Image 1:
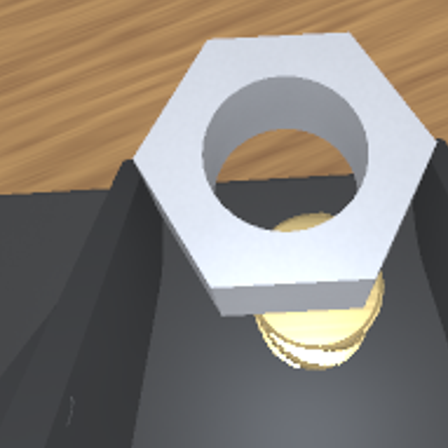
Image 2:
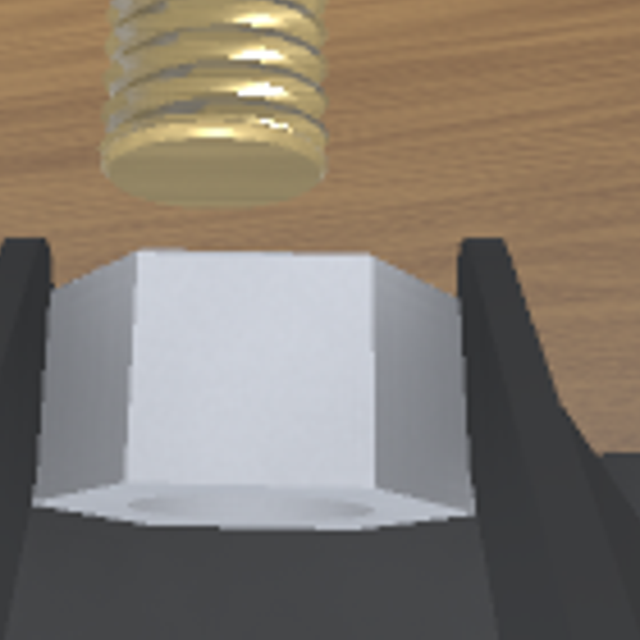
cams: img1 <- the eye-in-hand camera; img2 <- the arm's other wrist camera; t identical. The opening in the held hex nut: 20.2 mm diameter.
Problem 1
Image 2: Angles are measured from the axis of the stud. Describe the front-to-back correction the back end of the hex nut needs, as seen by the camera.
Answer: Leaning toward the camera
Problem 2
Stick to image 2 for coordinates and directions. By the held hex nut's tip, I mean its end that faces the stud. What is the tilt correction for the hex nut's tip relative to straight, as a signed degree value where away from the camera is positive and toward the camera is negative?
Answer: +3°
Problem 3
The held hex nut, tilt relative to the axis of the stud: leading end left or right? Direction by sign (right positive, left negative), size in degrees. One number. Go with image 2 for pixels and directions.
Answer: 1
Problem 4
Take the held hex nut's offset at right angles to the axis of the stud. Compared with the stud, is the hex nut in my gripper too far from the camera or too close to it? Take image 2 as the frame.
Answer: It's too far from the camera.
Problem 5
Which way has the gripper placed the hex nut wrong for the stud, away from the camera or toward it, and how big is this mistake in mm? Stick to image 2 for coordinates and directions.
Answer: Away from the camera, 10.3 mm.
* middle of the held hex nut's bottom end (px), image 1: [286, 195]
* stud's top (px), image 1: [315, 278]
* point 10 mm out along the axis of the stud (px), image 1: [316, 264]
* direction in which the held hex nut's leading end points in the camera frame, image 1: [0.01, 0.46, 0.89]
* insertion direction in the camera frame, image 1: [0.03, 0.42, 0.91]
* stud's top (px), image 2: [214, 175]
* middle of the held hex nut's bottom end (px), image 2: [255, 296]
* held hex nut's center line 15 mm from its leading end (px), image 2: [251, 482]
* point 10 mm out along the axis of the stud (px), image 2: [211, 294]
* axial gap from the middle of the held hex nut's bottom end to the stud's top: 0.0073 m
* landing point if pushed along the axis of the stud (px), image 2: [255, 213]
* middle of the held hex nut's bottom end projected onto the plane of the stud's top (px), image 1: [286, 208]
